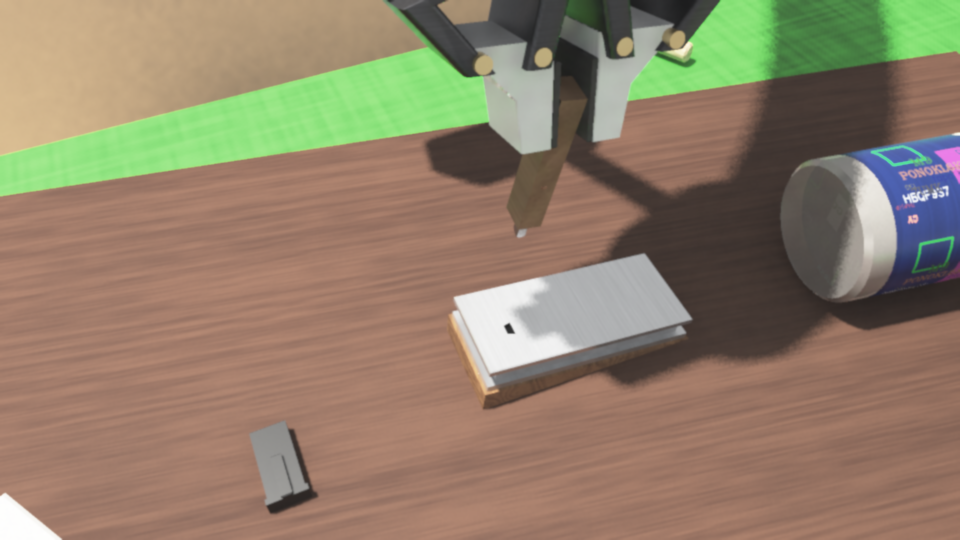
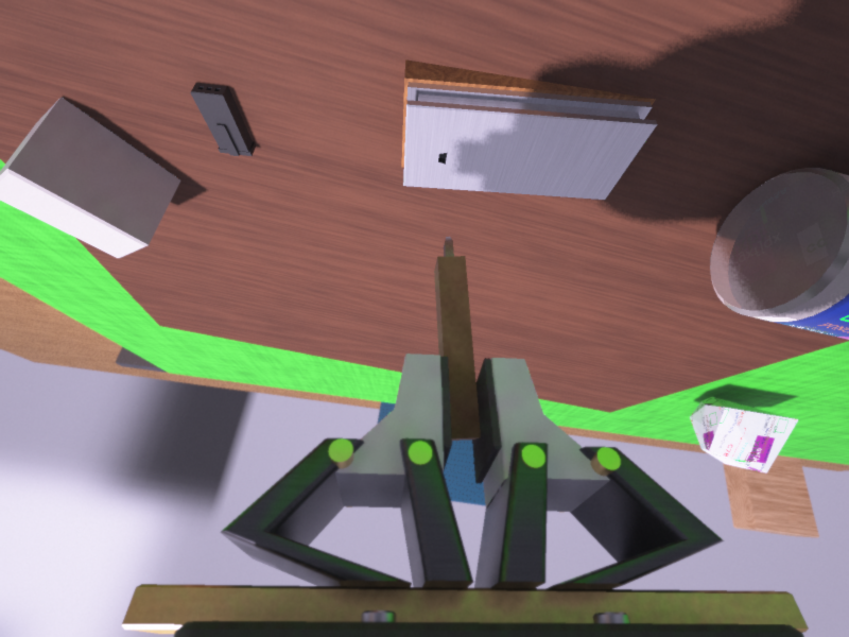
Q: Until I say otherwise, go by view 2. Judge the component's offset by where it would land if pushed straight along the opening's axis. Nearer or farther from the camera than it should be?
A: nearer

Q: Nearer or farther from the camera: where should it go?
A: farther

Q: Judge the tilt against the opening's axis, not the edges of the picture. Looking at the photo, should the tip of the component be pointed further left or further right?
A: It should be pointed further right.

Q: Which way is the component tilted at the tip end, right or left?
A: Left

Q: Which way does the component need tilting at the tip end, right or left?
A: Right

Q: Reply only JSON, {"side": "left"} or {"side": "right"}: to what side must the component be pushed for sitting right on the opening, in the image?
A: {"side": "left"}

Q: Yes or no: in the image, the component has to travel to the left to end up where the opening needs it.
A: Yes

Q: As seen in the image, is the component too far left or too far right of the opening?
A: Too far right

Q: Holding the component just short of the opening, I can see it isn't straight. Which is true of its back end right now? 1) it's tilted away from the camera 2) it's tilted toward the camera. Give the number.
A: 1

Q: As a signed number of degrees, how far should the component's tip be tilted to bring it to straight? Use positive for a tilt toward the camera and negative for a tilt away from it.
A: -6°

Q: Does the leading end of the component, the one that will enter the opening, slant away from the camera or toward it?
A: toward
